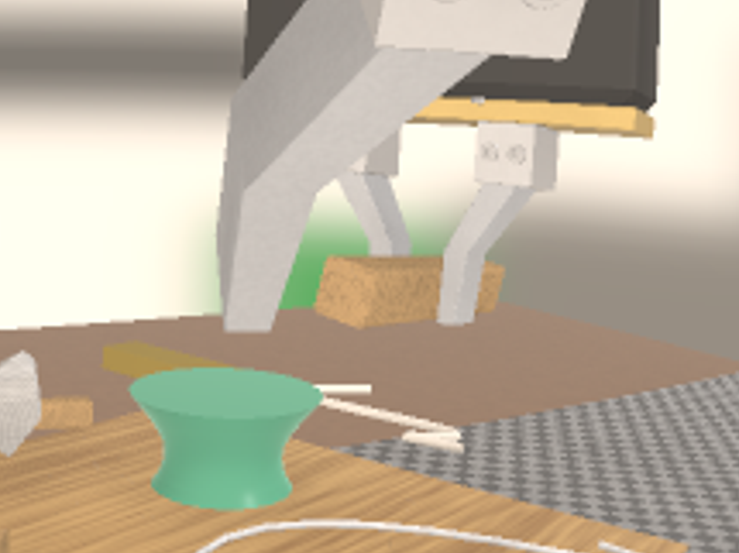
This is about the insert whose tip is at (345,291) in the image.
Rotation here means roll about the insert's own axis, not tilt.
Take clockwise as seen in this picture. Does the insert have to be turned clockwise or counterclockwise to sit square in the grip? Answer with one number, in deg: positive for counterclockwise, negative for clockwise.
9.7
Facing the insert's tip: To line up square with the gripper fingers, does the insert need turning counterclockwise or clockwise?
counterclockwise
